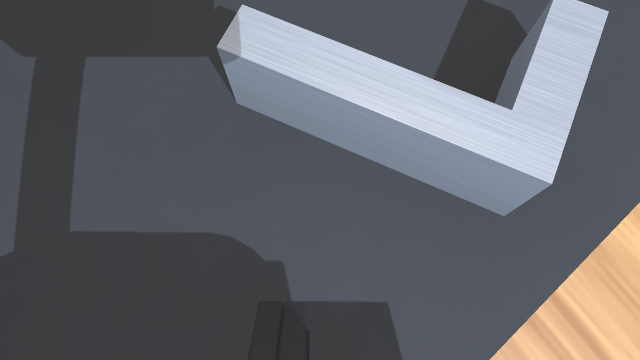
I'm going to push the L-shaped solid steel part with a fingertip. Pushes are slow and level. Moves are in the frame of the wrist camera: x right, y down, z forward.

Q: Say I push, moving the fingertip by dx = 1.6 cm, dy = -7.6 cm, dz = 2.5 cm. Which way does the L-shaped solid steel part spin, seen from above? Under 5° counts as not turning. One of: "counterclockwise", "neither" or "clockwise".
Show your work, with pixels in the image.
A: The push goes from [284, 323] to [340, 67].
In the image, it goes mostly up.
The center of mass is at [427, 107]. Projected to the push's height, it's at [425, 111].
The push's line passes left of the center of mass.
Pushing up, left of the center of mass, turns it clockwise.
Answer: clockwise
